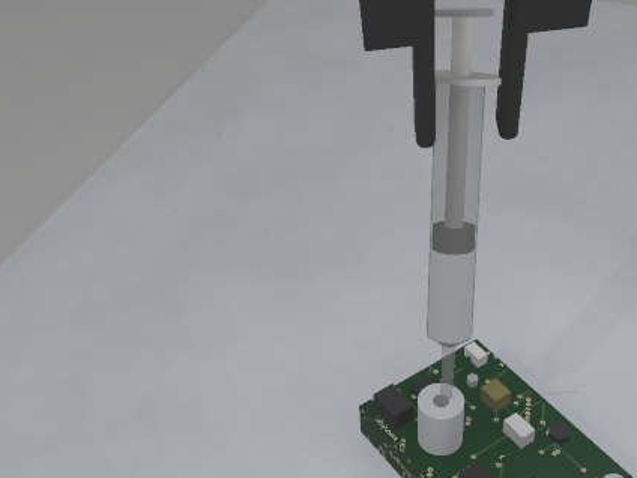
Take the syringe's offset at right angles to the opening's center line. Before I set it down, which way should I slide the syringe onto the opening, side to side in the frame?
Left
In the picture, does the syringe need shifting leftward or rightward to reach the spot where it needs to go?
It needs shifting leftward.
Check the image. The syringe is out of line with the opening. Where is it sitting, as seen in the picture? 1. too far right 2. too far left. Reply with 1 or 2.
1
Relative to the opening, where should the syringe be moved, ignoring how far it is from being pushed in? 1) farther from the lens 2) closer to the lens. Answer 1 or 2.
2
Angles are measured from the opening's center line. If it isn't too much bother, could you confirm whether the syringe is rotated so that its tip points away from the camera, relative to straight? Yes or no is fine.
No
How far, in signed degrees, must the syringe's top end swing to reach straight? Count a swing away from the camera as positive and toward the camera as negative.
-24°
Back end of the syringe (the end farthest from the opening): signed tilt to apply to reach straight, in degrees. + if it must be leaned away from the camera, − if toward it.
-24°
